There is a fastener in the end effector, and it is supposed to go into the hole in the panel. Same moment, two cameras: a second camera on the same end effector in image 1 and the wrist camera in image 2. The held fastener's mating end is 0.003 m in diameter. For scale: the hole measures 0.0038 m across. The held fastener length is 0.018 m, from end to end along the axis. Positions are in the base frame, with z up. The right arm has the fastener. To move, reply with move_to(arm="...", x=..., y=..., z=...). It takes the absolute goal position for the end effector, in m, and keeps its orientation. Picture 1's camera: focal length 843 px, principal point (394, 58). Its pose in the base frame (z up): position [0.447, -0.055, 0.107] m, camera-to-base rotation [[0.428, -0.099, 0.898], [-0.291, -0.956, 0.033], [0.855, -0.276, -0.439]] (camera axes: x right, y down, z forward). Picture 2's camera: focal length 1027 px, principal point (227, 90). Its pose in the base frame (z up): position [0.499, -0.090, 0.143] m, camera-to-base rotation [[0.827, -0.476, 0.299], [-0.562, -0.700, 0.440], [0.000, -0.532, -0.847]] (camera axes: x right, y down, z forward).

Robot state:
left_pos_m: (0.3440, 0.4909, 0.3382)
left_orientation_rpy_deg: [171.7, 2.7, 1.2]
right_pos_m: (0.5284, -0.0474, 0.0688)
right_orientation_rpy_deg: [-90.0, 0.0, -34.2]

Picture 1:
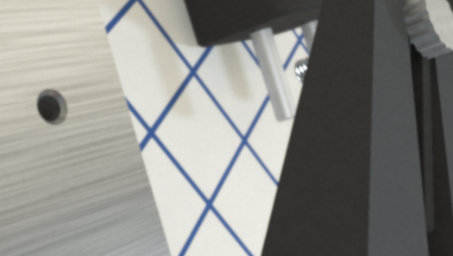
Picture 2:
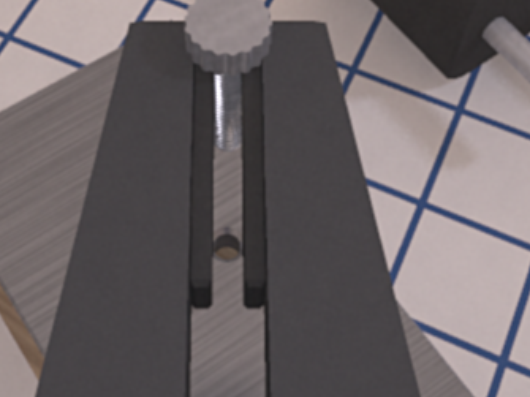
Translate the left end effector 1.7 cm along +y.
move_to(arm="left", x=0.3440, y=0.5079, z=0.3382)
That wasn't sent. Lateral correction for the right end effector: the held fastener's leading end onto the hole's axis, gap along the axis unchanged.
move_to(arm="right", x=0.5328, y=-0.0407, z=0.0688)
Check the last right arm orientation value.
[-90.0, 0.0, -34.2]
